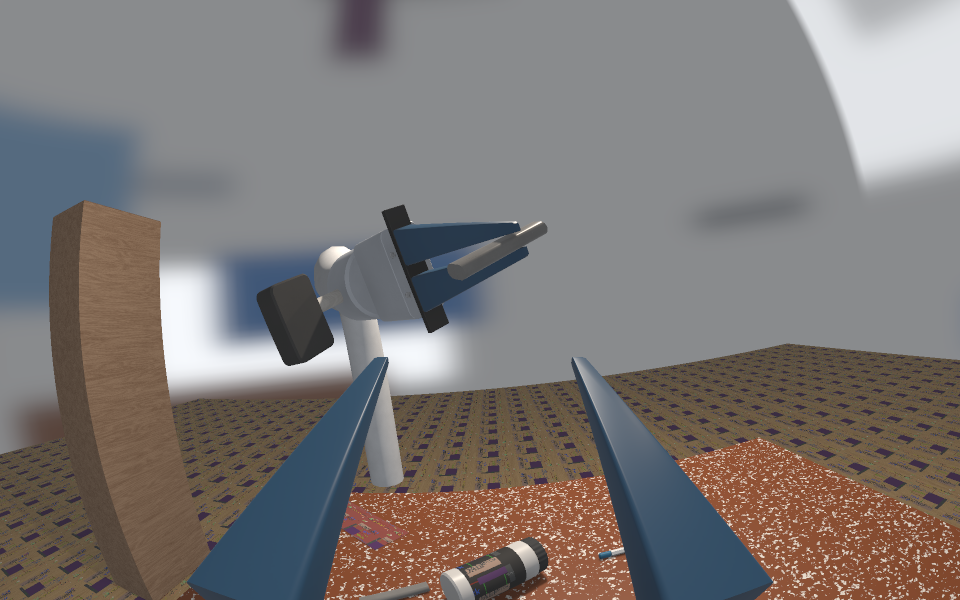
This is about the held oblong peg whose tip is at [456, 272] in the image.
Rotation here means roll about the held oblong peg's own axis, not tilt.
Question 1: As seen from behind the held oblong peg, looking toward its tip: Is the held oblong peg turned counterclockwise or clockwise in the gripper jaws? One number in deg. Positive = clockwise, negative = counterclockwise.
-16
